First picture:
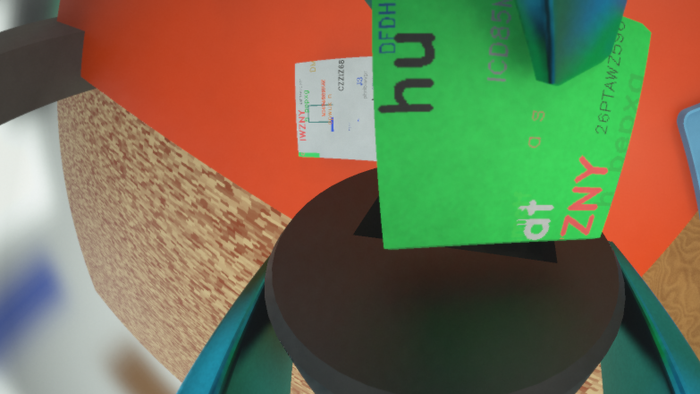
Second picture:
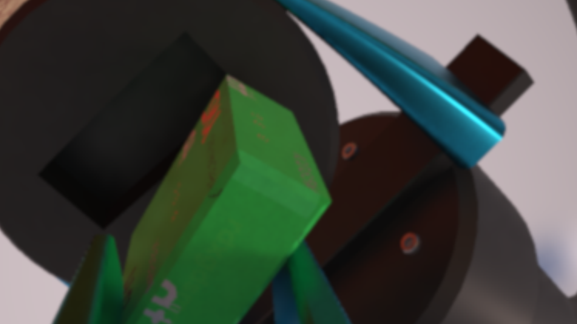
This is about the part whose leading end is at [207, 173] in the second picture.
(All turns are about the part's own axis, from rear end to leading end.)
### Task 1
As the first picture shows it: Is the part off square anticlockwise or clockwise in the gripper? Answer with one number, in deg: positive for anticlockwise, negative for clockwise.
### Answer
-31
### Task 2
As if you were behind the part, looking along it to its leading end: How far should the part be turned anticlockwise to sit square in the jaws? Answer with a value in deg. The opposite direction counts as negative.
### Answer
31
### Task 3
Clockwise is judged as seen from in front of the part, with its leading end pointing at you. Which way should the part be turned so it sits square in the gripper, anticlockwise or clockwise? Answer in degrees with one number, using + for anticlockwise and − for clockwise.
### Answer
-31
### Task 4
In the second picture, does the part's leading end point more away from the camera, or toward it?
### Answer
Away
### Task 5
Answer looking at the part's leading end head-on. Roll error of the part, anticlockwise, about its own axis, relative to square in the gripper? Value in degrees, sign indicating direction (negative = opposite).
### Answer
31
